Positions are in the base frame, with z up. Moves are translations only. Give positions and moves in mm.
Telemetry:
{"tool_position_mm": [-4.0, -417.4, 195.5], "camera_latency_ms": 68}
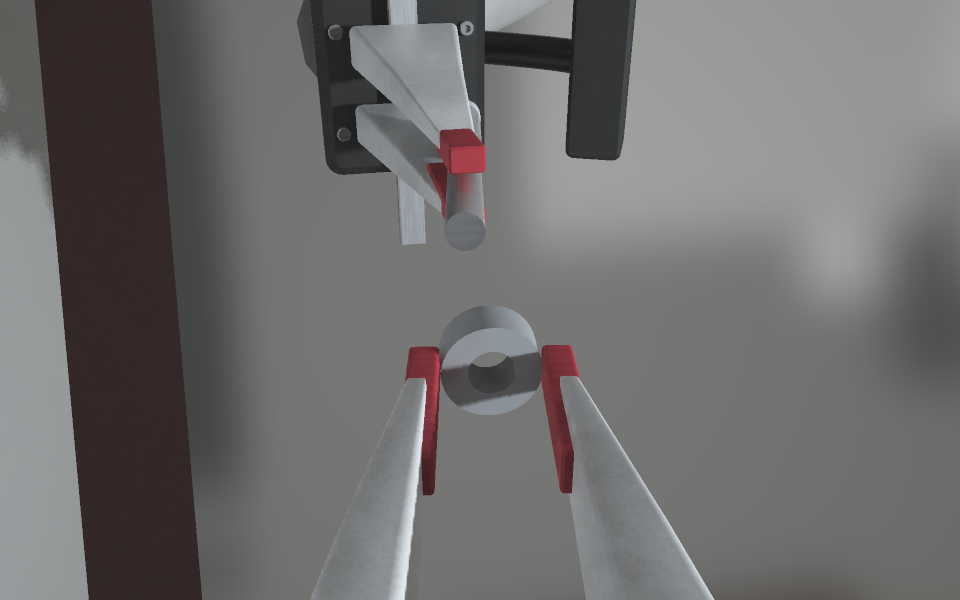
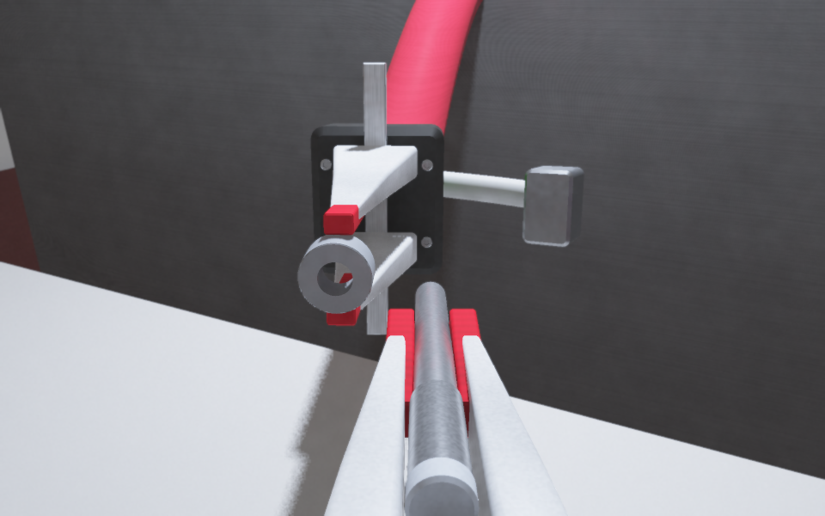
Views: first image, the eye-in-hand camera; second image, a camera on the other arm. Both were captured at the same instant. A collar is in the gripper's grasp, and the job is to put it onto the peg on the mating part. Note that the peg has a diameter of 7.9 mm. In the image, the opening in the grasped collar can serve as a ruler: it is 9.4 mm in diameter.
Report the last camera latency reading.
68 ms
